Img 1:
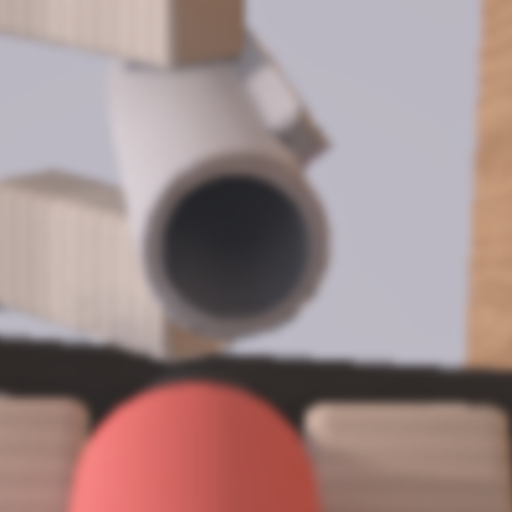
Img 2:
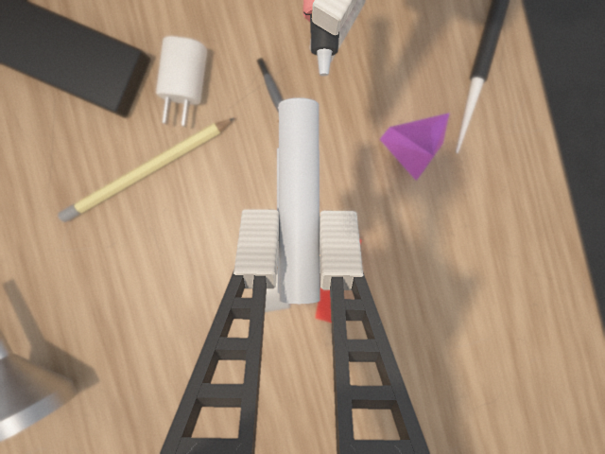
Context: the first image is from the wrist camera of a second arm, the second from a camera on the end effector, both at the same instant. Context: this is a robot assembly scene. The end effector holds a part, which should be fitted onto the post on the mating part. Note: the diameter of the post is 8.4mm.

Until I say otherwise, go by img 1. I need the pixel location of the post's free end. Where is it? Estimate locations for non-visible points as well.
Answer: (197, 398)
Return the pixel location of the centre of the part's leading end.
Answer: (235, 248)
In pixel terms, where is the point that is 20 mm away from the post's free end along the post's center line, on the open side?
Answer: (198, 301)
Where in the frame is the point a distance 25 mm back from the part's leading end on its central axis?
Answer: (203, 164)
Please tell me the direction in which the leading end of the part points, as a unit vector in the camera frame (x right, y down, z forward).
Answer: [0.08, 0.32, -0.94]
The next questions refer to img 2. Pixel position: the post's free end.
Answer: (324, 74)
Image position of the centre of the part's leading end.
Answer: (298, 104)
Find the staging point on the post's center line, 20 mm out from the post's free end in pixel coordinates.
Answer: (322, 148)
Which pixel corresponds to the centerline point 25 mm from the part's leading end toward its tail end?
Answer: (299, 192)
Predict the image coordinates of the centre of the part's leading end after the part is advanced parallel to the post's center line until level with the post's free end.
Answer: (299, 76)
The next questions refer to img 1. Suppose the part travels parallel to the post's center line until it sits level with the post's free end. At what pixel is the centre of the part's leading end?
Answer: (236, 282)
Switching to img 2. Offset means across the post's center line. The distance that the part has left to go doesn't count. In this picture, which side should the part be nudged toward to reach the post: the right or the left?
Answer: It should be nudged toward the right.
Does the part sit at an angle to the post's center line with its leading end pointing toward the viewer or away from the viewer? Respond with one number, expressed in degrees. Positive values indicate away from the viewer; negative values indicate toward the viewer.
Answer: 4
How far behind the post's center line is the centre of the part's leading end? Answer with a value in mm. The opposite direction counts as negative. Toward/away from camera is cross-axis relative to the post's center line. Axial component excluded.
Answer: 2
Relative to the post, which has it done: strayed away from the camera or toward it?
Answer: away
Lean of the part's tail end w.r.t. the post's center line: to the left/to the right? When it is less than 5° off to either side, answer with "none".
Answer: none
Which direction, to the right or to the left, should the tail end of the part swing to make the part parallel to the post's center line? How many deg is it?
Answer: 1° left
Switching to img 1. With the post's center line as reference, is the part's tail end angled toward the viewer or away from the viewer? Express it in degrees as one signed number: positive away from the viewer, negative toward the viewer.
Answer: 1
